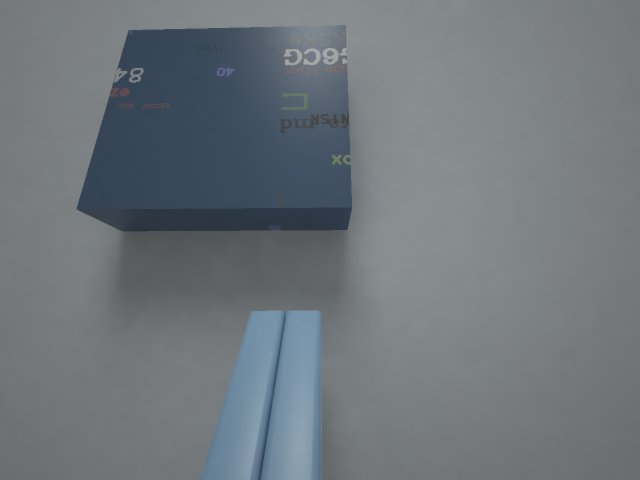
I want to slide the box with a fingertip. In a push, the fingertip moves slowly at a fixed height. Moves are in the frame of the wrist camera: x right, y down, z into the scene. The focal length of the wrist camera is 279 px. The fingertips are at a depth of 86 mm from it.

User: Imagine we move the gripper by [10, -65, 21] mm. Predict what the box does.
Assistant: It slides, and turns counterclockwise by about 25° (seen from above).

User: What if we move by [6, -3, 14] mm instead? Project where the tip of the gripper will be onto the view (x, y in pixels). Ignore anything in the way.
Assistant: [308, 309]

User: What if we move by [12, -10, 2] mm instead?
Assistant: [327, 294]
